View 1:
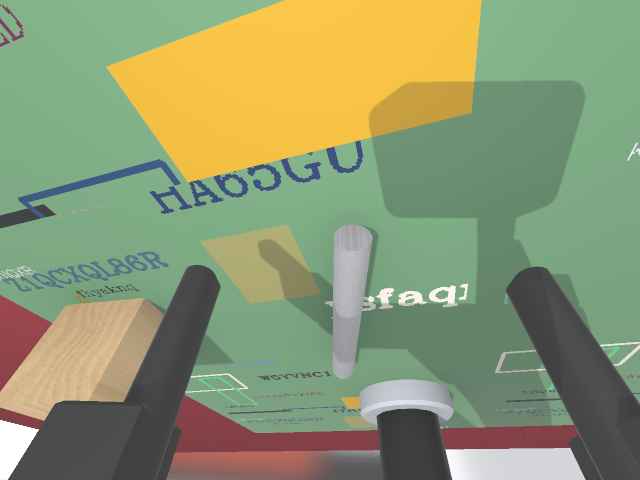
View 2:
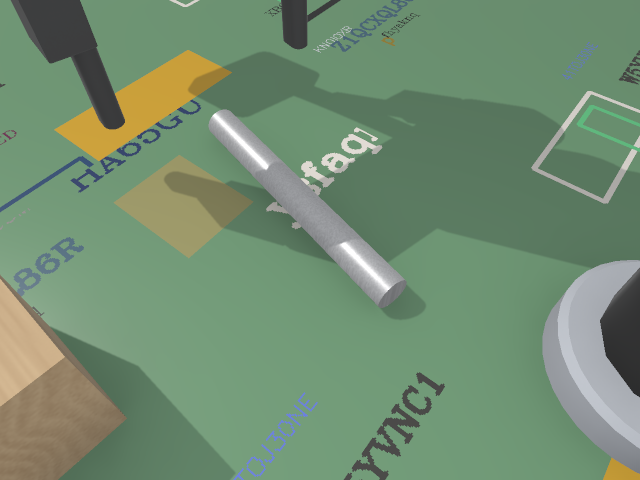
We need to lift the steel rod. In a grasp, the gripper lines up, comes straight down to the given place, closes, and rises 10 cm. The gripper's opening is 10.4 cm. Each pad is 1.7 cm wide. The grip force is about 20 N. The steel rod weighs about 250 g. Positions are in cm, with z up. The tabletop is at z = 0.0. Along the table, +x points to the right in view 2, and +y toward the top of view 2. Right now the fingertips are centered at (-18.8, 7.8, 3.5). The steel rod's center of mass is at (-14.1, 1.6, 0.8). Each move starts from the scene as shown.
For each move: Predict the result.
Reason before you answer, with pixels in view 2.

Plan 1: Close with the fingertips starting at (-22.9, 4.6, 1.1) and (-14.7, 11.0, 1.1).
Open fingertips: (135, 151) and (290, 80)
Their height above the table: 1.1 cm
Way in: clear.
The fingers overlap it by 0.6 cm from their tips.
They meet a corner or a slope.
That's too steep for friction to hold.
Answer: It slips out of the fingers as they lift.

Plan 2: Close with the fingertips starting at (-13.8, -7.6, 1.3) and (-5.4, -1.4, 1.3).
Open fingertips: (296, 362) and (477, 238)
Their height above the table: 1.3 cm
Way in: clear.
The fingers overlap it by 0.4 cm from their tips.
They meet a corner or a slope.
That's too steep for friction to hold.
Answer: It slips out of the fingers as they lift.

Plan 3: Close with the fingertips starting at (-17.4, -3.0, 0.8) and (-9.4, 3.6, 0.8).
Open fingertips: (221, 272) and (384, 169)
Their height above the table: 0.8 cm
Way in: clear.
The fingers overlap it by 0.9 cm from their tips.
Width at the pads: 1.6 cm
Once gripped, the pads press on it head-on.
Weight: about 250 g
Center of mass: (295, 196), 1.5 cm horizontally from the middle of where it's gripped
The pads can hold that.
Answer: It's held firmly, and lifts cleanly.
